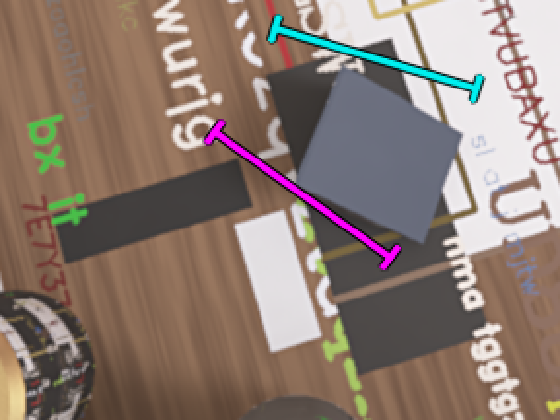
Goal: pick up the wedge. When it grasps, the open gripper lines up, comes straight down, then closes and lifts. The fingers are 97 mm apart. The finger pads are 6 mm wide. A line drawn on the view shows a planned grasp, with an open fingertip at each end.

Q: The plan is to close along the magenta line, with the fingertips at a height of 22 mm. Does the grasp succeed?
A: No
